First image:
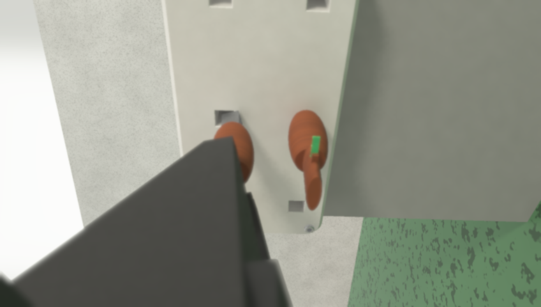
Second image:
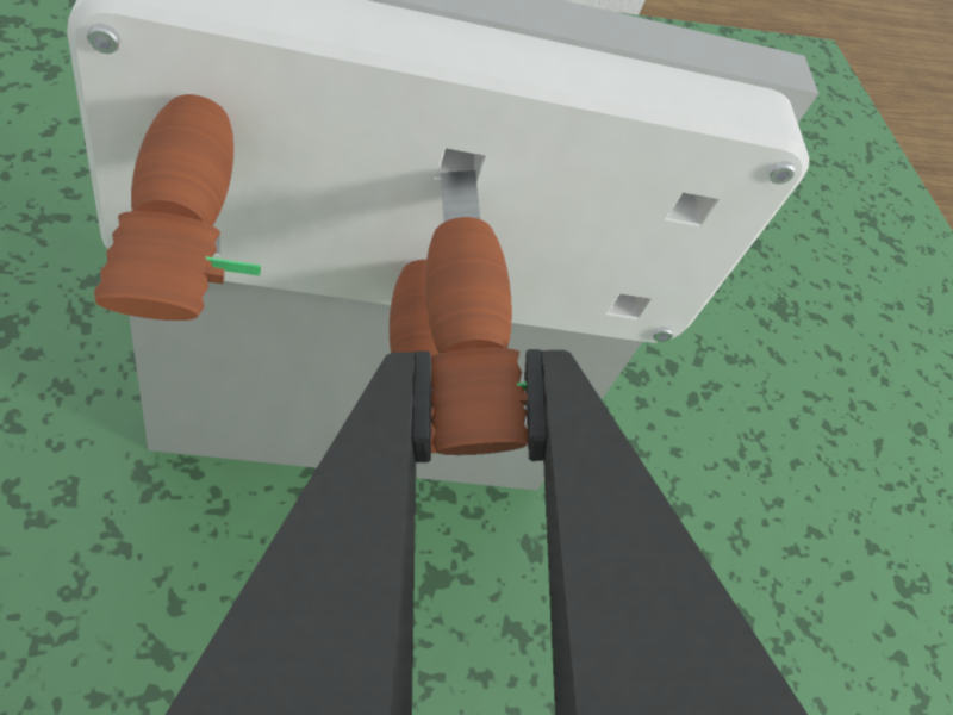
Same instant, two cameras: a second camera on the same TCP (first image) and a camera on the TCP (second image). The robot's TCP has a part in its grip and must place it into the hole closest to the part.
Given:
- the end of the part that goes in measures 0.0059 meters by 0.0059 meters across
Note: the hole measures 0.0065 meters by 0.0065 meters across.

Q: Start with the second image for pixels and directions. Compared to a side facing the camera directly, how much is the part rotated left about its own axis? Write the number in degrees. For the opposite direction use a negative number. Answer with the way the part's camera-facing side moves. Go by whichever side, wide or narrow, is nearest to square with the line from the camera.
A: -1.4

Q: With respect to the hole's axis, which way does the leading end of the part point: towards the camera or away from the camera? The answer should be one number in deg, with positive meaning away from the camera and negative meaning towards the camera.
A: -5.9

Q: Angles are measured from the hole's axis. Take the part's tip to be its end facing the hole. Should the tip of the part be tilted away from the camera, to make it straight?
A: Yes

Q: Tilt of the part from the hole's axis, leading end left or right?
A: Left

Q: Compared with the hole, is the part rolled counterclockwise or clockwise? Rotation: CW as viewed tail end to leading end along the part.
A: Counterclockwise

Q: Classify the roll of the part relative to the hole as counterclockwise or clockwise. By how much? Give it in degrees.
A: Counterclockwise, 15.3 degrees

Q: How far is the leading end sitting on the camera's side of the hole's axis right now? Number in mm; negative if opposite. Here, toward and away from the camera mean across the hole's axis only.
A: -3
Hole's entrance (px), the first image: (224, 118)
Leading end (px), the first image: (232, 119)
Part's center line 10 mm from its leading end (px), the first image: (232, 133)
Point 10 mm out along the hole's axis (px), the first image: (221, 135)
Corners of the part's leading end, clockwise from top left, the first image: (221, 114), (238, 109), (242, 124), (226, 128)
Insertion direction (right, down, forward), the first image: [0.00, -0.61, 0.80]
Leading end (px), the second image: (458, 182)
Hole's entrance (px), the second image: (460, 167)
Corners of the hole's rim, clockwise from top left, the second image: (445, 149), (484, 156), (474, 184), (437, 178)
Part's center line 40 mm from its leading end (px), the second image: (477, 396)
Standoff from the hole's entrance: 1 mm
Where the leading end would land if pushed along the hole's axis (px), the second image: (458, 179)
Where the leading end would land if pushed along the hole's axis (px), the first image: (232, 118)

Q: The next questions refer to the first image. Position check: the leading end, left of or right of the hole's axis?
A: Right

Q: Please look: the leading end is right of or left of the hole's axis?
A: Right
